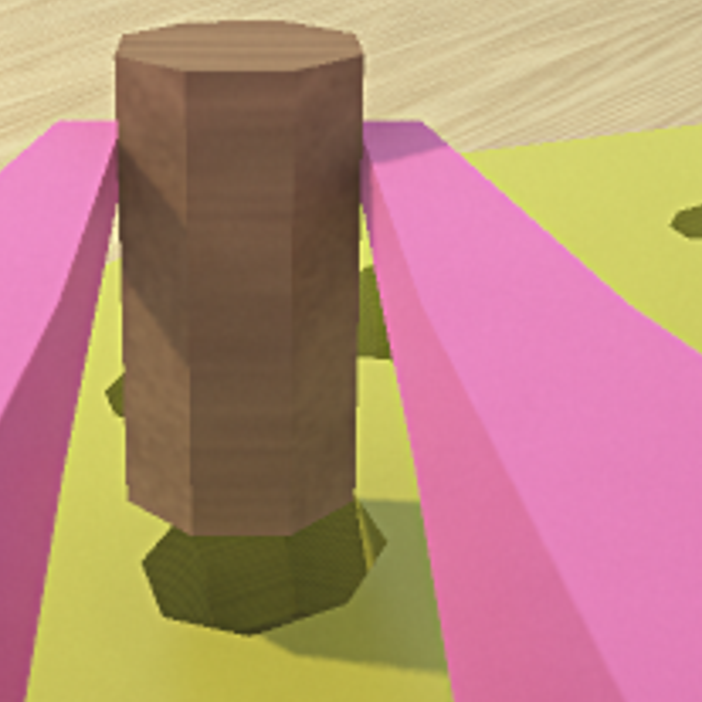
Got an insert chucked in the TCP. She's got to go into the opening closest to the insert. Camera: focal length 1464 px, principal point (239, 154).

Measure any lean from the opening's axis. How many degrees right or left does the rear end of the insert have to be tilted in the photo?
10.1° left.
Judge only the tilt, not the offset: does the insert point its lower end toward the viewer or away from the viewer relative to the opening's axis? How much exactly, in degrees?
Toward, 3.5°
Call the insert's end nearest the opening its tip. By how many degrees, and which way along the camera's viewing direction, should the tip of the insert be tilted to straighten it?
3.5° away from the camera
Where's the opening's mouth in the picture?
(262, 552)
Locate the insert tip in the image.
(240, 477)
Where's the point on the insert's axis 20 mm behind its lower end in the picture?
(240, 292)
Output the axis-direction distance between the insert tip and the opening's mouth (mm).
9.7 mm
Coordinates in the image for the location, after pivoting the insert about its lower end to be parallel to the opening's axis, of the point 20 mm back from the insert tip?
(205, 302)
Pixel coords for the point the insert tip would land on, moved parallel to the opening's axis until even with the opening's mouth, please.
(256, 556)
